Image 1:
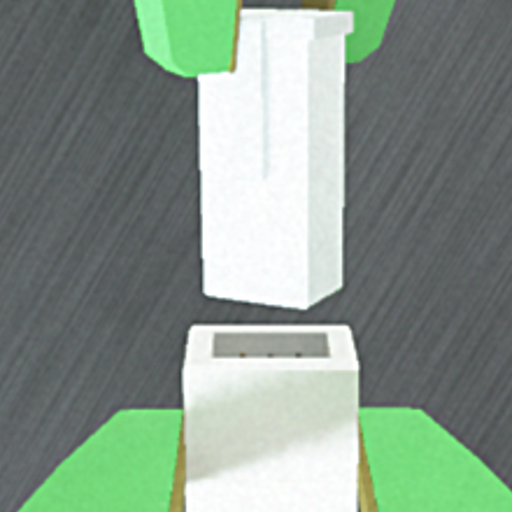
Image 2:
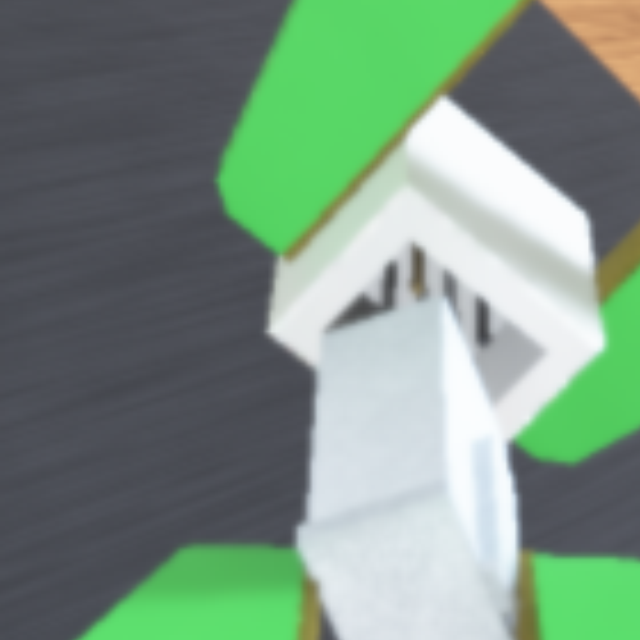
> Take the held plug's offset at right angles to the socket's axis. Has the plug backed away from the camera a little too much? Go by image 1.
Yes
